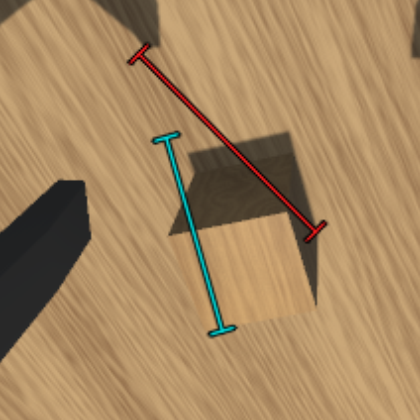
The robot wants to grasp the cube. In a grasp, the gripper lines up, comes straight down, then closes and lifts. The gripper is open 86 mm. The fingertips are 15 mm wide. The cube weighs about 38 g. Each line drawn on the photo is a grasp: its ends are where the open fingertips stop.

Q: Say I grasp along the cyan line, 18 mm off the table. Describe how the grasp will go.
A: It's held firmly, and lifts cleanly.
